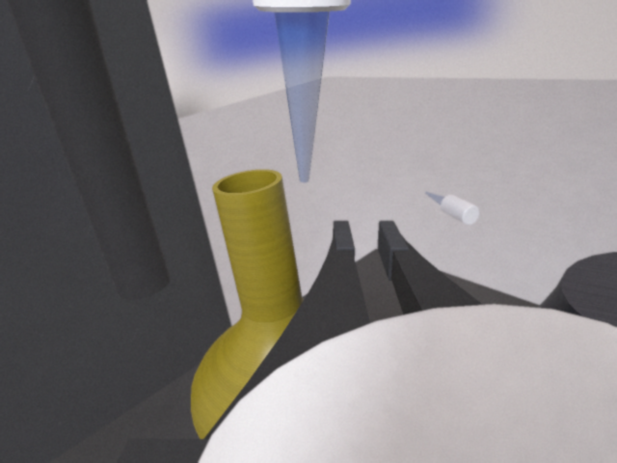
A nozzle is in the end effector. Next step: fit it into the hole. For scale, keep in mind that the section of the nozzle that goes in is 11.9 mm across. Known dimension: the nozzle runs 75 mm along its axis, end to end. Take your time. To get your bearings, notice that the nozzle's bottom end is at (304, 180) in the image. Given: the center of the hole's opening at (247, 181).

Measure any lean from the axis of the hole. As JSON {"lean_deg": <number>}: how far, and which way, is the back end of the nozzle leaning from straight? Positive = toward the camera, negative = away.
{"lean_deg": 3}
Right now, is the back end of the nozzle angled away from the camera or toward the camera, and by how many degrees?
Toward the camera, 3 degrees
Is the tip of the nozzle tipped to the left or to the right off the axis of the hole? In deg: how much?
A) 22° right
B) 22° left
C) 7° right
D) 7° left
D
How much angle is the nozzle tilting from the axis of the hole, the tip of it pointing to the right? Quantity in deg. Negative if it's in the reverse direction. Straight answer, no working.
-7
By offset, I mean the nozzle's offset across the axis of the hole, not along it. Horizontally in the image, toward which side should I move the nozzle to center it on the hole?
The left.
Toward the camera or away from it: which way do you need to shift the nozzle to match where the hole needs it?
Away
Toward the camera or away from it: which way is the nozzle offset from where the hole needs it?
Toward
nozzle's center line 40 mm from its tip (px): (301, 5)
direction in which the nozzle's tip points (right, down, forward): [0.01, 0.88, 0.48]
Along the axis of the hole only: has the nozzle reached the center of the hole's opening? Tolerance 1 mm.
yes
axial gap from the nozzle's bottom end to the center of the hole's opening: 0 mm
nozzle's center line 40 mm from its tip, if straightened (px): (279, 6)
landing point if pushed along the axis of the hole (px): (304, 182)
